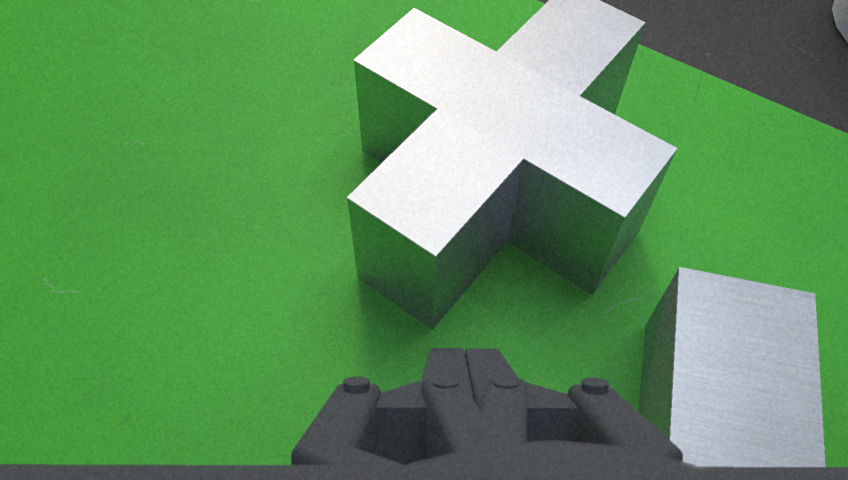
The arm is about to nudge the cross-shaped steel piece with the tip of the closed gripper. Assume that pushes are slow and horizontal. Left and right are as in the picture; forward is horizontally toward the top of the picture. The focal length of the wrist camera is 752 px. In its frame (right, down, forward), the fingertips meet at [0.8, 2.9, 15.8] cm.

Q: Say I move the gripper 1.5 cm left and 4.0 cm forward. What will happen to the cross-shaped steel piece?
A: It slides, and turns clockwise by about 25° (seen from above).

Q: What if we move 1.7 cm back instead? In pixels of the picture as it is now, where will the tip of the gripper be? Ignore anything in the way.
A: [466, 459]

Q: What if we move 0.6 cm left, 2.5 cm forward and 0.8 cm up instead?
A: [434, 261]

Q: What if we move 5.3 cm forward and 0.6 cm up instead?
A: [459, 163]

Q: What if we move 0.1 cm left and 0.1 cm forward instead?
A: [456, 377]
